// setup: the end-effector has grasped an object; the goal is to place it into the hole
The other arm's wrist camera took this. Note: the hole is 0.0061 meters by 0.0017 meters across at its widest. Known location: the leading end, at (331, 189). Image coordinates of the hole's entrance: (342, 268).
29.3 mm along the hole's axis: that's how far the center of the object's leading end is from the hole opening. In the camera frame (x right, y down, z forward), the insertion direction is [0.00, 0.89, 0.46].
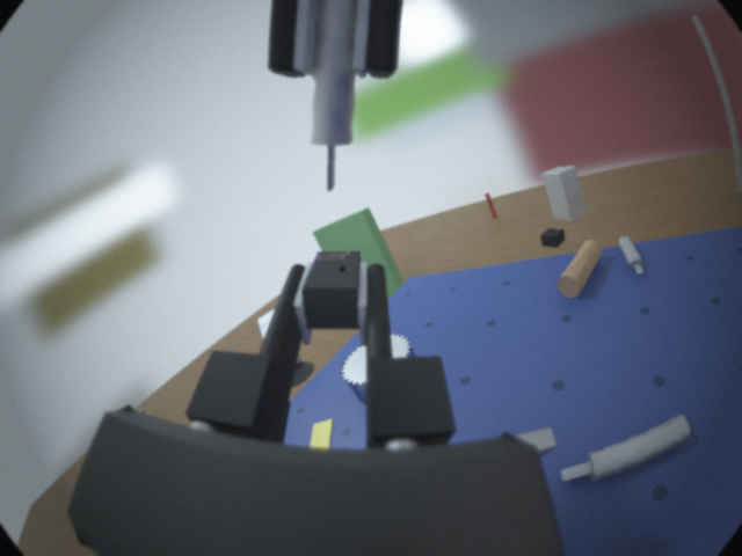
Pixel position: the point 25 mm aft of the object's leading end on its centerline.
(333, 98)
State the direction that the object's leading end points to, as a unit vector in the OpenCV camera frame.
[-0.07, 0.81, 0.58]
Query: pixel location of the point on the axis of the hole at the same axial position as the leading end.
(339, 183)
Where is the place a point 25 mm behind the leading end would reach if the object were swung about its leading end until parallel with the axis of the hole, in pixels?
(329, 99)
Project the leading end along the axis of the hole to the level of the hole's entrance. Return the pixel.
(335, 283)
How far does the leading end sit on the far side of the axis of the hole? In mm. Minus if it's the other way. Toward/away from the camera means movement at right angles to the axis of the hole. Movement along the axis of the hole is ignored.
-10
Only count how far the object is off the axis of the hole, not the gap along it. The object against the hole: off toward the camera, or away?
toward the camera
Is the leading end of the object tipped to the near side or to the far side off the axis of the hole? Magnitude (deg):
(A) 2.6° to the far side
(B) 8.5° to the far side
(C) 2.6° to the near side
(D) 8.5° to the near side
B
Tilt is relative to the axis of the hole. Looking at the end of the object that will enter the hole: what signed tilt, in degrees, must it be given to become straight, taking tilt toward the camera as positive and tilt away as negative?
8.5°
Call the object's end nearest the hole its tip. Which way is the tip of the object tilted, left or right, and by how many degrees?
Left, 2.7 degrees
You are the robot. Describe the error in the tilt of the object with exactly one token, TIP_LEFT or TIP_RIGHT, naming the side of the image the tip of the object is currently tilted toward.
TIP_LEFT
